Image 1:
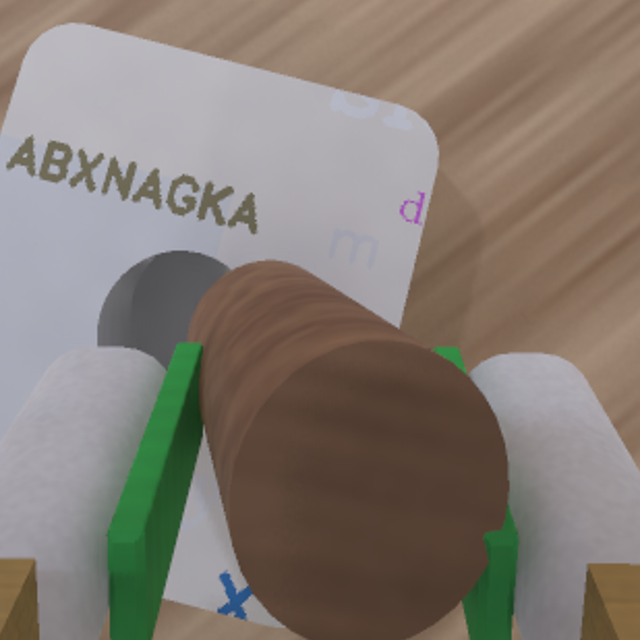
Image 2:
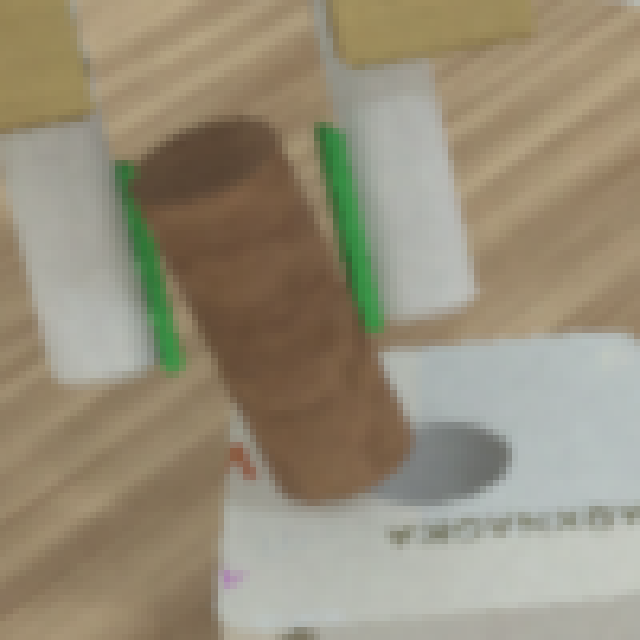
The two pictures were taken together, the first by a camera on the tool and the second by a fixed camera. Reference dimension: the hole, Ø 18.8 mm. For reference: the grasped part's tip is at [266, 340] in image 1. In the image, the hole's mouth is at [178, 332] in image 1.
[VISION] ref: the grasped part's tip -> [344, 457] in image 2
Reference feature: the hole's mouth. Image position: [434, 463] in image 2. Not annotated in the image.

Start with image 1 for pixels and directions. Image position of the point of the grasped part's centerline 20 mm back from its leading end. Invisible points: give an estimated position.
[301, 388]
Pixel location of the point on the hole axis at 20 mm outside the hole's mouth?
[138, 376]
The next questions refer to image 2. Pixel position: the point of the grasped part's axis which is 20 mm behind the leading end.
[280, 323]
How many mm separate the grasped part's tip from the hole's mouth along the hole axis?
3.5 mm
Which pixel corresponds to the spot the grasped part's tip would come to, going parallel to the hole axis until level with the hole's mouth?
[349, 482]
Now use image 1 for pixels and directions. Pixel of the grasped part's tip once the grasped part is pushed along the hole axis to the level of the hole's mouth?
[268, 333]
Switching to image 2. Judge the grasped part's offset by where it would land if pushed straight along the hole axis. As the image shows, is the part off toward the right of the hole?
No
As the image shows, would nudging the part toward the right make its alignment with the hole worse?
No
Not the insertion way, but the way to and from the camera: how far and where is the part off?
1.4 mm too close to the camera
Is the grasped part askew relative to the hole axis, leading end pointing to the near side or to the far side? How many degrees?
1° to the far side
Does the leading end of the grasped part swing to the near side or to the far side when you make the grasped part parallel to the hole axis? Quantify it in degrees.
1° to the near side
